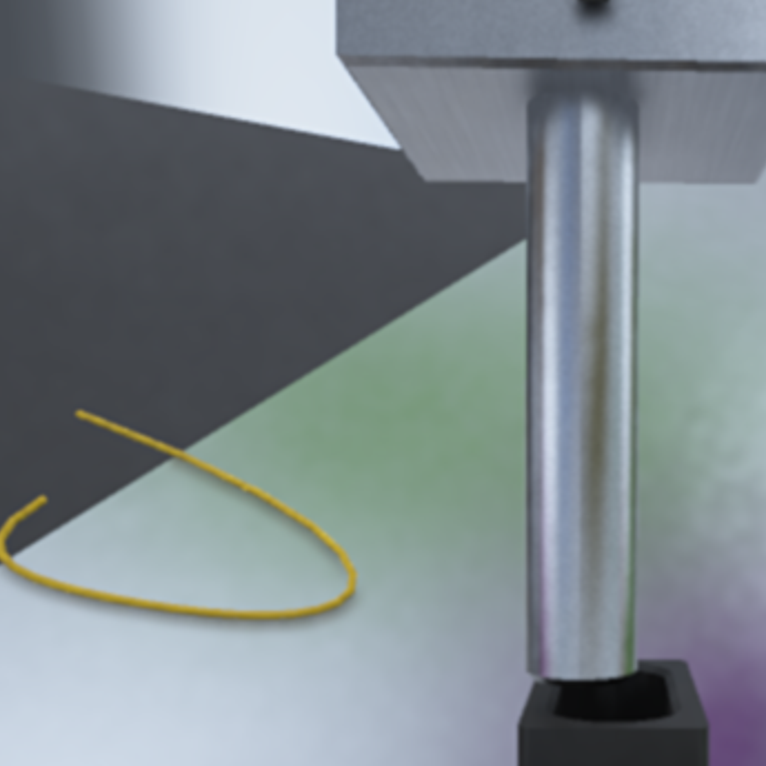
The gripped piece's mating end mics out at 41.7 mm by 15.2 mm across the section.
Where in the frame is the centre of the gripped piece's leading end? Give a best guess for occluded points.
[583, 659]
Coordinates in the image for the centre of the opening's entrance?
[614, 688]
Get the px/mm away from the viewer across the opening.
1.3
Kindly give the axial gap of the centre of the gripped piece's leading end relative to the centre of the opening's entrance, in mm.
4.9 mm
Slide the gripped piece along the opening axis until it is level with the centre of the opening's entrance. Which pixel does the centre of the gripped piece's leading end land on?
[583, 692]
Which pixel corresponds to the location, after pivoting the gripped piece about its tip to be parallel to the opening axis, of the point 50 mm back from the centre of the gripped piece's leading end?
[587, 319]
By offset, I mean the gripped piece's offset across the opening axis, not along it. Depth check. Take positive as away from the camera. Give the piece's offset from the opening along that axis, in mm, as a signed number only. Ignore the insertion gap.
-3.2
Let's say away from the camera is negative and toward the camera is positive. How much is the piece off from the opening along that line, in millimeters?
+3.2 mm
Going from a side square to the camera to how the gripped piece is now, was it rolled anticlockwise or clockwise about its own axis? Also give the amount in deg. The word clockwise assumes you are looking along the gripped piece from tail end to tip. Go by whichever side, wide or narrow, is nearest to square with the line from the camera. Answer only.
clockwise, 2°
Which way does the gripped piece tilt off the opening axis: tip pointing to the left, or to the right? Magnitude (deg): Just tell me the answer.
0°
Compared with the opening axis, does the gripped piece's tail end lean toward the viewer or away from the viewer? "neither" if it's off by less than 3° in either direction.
neither
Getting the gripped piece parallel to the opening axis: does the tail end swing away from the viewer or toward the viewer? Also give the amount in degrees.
0°
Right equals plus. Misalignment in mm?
-4.5 mm
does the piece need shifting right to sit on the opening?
yes
